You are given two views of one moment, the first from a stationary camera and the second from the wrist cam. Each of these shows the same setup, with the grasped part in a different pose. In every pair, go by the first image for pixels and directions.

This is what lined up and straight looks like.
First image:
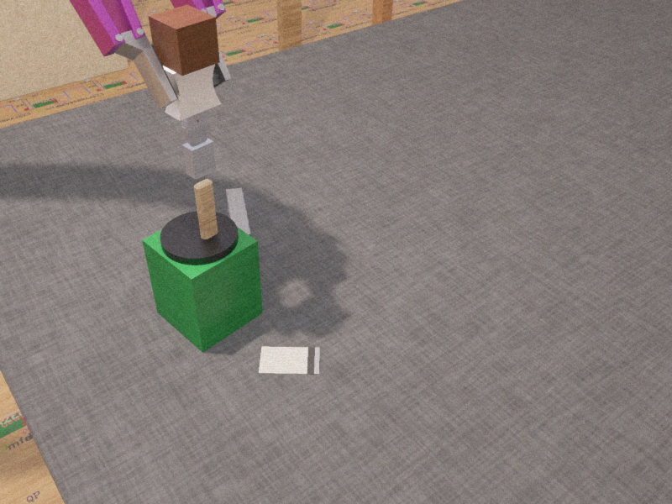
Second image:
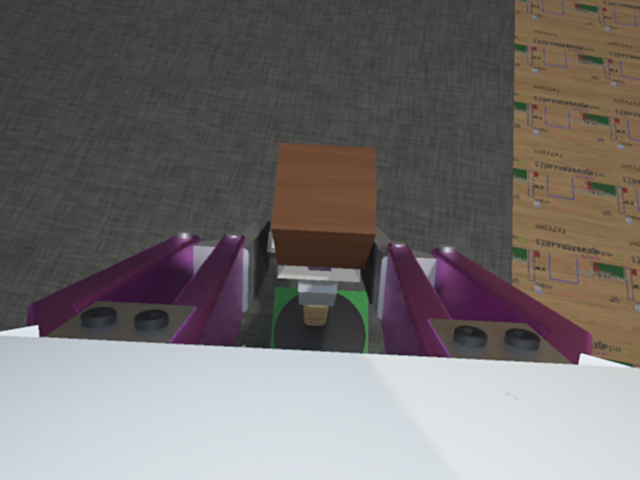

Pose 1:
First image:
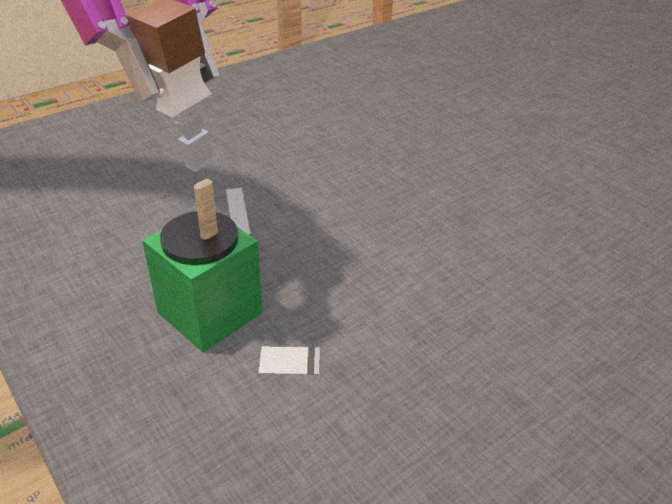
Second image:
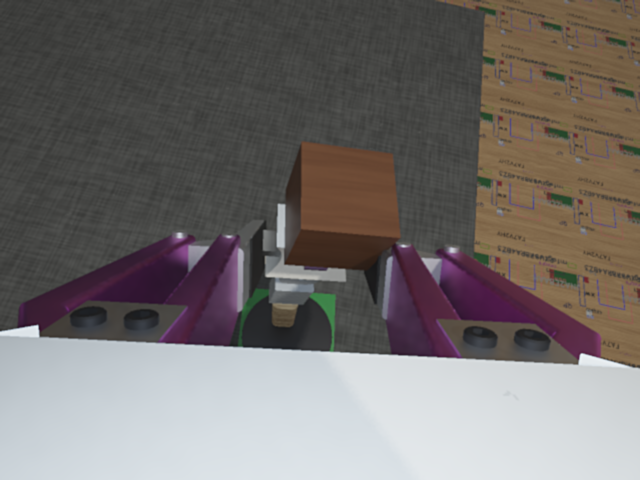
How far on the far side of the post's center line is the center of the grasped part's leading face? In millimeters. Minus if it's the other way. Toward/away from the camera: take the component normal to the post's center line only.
0
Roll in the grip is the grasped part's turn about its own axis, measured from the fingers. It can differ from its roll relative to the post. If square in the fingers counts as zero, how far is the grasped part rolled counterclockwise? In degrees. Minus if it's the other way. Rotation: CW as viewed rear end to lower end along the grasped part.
3
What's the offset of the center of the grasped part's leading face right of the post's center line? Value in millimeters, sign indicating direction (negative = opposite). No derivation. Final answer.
0
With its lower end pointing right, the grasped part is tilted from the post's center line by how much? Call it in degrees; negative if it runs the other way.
6
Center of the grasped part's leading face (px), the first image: [200, 163]
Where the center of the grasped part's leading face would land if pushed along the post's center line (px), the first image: [202, 182]

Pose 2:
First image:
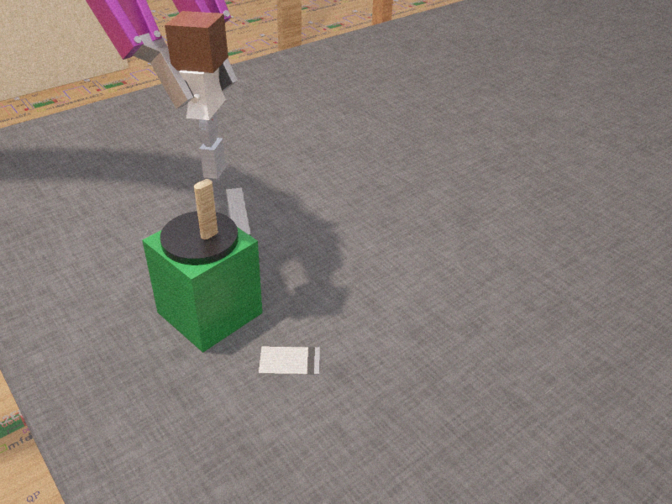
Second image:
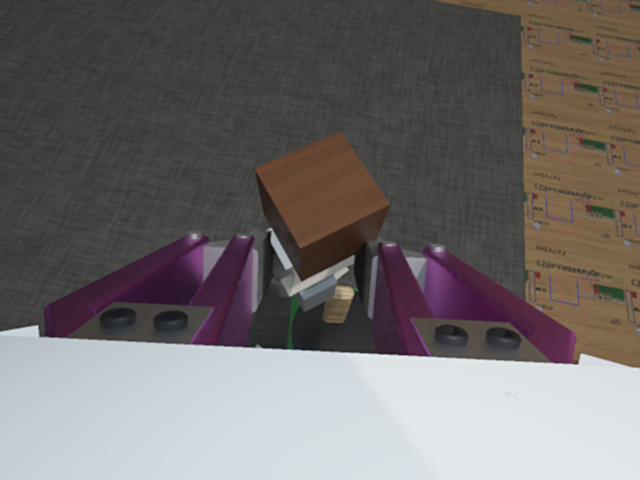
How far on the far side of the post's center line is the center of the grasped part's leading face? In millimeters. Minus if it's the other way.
11
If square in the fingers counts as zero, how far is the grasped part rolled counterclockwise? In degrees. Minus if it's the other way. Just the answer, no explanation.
31
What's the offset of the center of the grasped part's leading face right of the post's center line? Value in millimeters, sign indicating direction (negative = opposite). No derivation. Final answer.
10
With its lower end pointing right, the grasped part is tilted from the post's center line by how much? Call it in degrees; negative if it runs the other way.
1
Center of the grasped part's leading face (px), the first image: [214, 172]
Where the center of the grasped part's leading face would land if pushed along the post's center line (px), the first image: [215, 173]
